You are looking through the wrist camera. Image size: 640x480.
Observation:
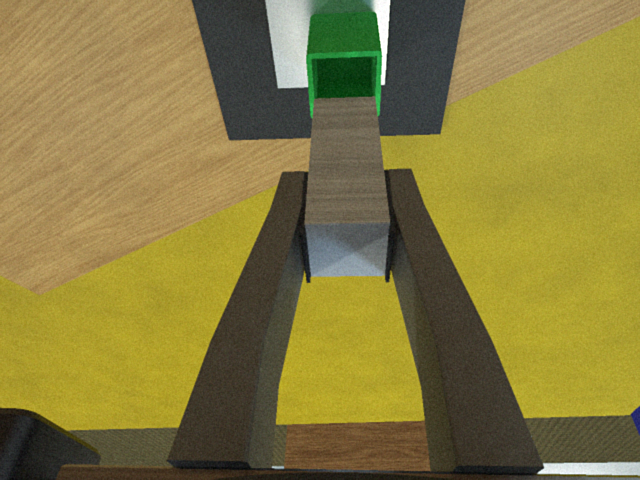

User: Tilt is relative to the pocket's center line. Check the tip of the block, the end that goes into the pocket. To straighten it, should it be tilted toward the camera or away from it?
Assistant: Toward the camera
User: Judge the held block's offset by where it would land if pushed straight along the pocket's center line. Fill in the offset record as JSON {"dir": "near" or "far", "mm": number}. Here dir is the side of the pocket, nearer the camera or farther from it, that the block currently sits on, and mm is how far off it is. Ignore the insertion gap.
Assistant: {"dir": "far", "mm": 4.3}
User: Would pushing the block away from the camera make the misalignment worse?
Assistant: Yes
